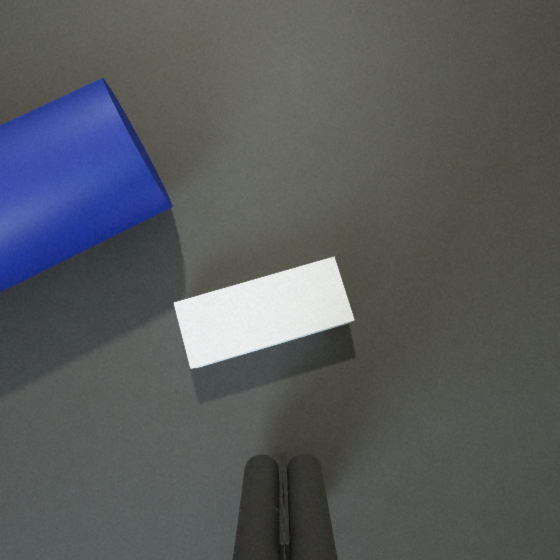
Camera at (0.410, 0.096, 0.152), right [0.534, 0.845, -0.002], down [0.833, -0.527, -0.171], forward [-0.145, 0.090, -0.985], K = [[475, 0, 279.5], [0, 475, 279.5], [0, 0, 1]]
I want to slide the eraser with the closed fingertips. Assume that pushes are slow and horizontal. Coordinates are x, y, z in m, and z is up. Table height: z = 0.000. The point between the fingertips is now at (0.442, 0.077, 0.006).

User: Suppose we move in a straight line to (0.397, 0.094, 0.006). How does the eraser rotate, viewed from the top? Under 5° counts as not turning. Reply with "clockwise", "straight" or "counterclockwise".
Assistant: clockwise
